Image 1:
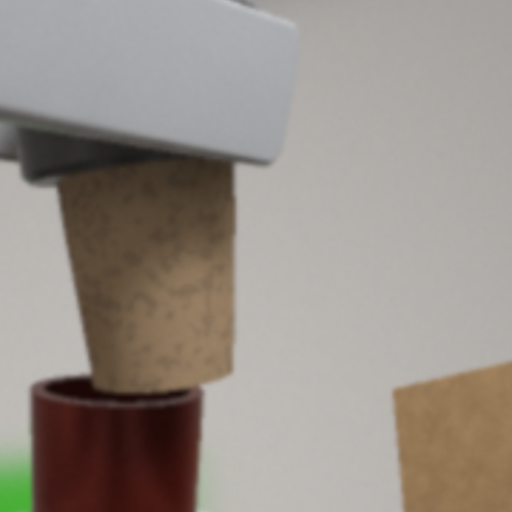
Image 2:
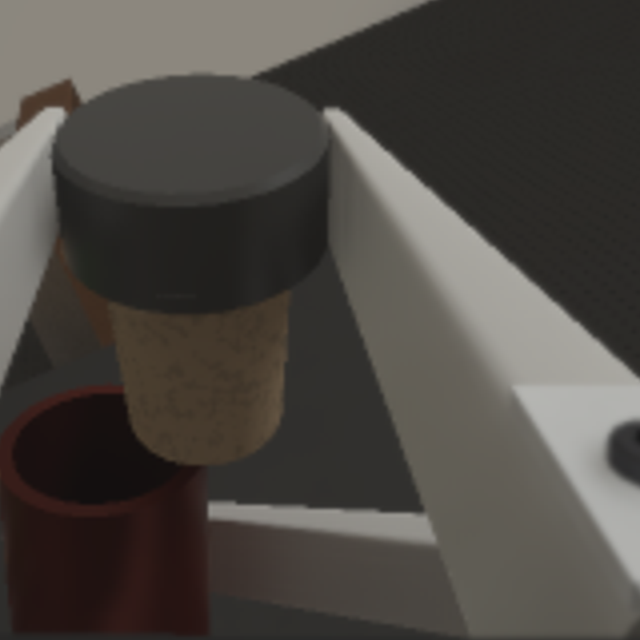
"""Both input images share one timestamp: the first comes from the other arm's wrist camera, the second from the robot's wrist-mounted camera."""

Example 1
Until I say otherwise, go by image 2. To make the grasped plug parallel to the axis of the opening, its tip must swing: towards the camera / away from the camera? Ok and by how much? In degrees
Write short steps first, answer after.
If it were straight, the grasped plug would be seen about 55° from end-on
It's seen about 48° from end-on
Its back end leans 55 - 48 = 7° towards the camera, so its tip points away from the camera
So: towards, 7°

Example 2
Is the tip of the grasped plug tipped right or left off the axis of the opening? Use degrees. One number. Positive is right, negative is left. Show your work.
Tip at [205, 409]
30 mm back along its center line: [194, 230]
If it were straight, that would be at [202, 216]
The difference has a component of 9.3 px left
At about 7.65 px/mm, that's 9.3 / 7.65 = 1.2 mm
Its back end leans asin(1.2 / 30) = 2° that way, so its tip points right
So: 2

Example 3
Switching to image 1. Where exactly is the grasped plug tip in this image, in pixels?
[162, 376]

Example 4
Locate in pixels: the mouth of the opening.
[116, 388]

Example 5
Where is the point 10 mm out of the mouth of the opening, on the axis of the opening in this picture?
[118, 328]

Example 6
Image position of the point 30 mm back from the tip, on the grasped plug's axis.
[143, 160]

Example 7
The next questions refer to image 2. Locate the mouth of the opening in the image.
[102, 444]

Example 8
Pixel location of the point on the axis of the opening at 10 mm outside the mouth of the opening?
[99, 383]

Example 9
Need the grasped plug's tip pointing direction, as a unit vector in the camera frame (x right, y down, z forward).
[0.05, 0.90, 0.44]

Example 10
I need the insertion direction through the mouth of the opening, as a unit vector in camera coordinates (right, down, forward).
[0.02, 0.95, 0.31]

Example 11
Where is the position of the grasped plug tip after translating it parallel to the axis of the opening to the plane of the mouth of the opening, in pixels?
[205, 435]

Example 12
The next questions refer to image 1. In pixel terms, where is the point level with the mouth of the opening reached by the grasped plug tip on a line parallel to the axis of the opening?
[161, 404]
